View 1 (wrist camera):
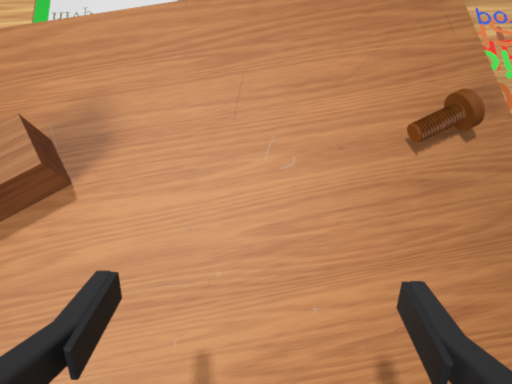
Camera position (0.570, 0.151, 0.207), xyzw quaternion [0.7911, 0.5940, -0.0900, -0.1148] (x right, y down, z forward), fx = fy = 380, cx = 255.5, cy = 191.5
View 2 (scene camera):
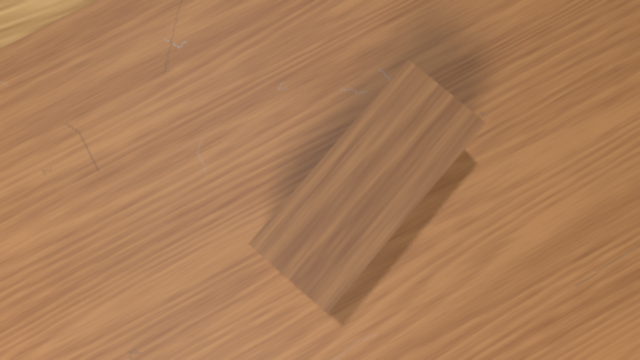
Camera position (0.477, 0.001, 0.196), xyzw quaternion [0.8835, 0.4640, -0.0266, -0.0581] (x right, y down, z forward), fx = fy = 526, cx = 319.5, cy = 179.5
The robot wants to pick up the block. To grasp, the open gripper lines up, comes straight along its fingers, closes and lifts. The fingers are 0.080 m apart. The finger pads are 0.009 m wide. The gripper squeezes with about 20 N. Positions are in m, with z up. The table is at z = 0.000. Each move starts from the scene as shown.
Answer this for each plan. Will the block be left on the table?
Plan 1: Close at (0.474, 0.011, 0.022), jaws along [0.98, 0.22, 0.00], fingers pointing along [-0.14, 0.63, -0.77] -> No
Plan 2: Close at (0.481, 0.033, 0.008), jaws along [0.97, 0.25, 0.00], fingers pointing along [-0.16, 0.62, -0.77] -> No
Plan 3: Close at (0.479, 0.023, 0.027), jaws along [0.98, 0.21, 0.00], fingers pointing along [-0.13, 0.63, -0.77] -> No
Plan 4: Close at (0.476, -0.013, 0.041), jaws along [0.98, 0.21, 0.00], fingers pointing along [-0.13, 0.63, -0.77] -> Yes
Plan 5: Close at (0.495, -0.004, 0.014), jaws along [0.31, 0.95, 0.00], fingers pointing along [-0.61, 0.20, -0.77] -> Yes
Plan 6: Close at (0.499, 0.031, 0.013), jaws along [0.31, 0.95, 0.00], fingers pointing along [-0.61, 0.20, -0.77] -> Yes
